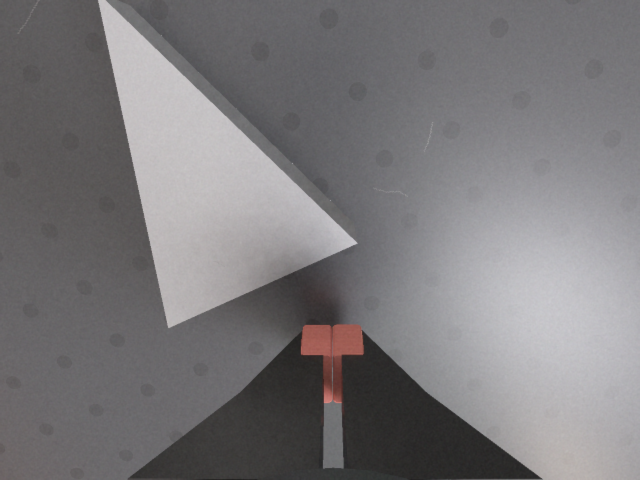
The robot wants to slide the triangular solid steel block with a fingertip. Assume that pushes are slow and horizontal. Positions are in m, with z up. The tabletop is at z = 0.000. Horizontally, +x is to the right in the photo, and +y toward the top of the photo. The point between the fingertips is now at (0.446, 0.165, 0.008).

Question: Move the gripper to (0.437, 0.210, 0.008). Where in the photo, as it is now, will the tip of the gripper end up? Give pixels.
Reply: (303, 213)

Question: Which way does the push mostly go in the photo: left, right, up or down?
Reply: up

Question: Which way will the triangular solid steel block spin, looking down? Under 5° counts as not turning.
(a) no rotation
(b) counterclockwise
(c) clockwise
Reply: b
